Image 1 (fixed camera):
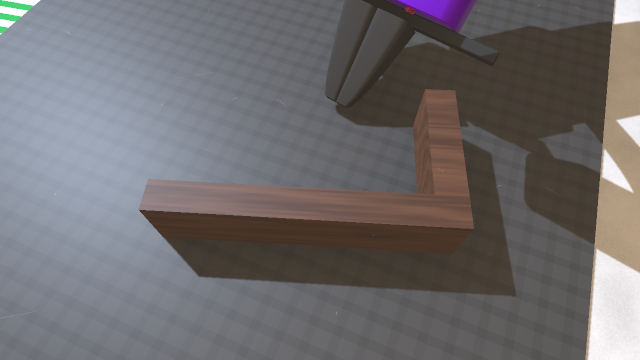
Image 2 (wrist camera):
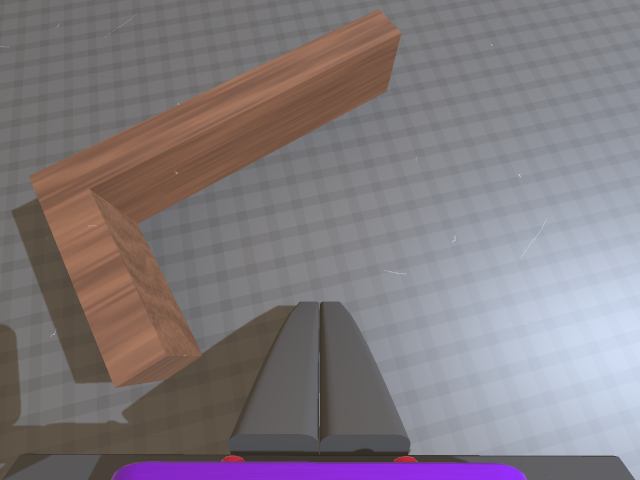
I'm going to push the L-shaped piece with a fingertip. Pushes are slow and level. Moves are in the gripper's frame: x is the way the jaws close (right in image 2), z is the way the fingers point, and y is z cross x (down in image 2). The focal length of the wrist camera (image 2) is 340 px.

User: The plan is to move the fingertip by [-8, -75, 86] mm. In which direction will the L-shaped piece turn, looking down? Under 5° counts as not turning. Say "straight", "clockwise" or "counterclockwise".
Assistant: counterclockwise

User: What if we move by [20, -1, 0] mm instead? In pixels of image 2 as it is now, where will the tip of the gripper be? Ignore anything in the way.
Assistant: [374, 304]
